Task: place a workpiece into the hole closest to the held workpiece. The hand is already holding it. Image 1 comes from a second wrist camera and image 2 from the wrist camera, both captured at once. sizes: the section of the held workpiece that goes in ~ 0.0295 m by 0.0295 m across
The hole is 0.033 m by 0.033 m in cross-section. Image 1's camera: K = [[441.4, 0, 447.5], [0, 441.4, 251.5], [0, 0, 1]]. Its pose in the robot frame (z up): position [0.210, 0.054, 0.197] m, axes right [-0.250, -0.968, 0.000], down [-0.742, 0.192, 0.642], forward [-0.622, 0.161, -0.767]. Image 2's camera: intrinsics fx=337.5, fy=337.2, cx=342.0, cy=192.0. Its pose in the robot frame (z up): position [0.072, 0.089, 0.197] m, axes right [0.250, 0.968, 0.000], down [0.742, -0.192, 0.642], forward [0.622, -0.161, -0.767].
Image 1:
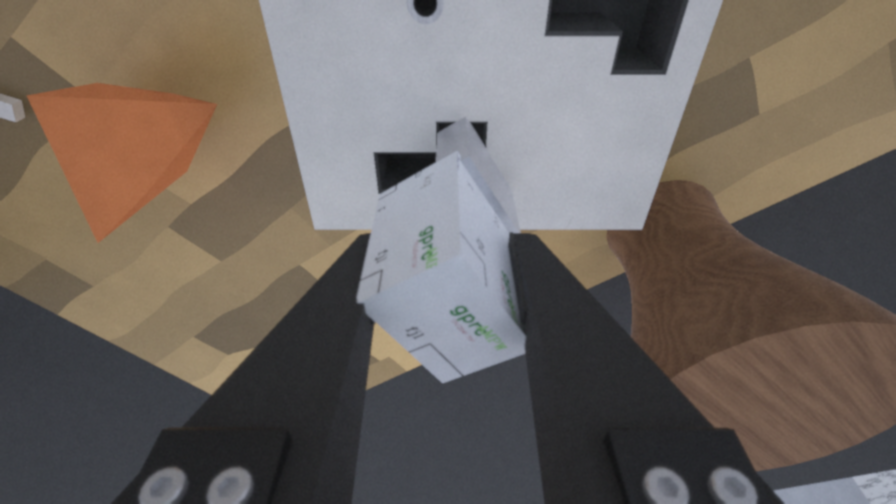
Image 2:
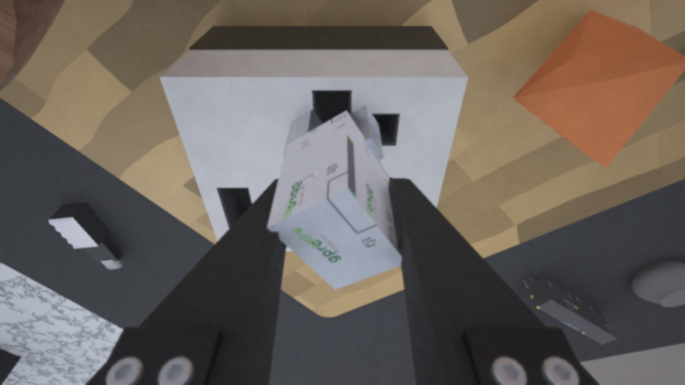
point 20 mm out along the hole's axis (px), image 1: [428, 208]
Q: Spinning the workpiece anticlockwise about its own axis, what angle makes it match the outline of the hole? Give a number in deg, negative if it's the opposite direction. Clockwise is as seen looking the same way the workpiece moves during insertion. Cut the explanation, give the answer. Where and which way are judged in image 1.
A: -31.9
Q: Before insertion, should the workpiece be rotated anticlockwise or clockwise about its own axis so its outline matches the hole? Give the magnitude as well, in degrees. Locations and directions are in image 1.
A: clockwise, 31.9 degrees
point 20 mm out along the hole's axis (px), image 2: [357, 157]
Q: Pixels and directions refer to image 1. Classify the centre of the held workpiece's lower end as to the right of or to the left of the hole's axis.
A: right
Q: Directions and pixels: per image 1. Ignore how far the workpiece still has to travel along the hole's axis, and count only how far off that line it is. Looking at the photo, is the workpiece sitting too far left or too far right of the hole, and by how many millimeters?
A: Too far right, 6 mm
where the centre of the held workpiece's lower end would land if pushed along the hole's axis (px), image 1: [449, 174]
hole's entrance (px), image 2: [356, 130]
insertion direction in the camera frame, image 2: [0.00, -0.64, 0.77]
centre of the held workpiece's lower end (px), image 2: [341, 130]
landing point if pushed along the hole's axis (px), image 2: [341, 129]
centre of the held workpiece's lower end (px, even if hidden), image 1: [449, 175]
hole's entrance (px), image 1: [430, 173]
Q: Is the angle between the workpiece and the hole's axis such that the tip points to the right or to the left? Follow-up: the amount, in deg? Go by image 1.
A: 0.0 degrees
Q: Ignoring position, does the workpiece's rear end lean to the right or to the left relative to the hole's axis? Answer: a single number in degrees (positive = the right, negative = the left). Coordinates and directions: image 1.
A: 0.0
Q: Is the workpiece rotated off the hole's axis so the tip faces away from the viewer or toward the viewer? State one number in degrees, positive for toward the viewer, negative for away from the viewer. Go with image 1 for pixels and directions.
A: 0.0
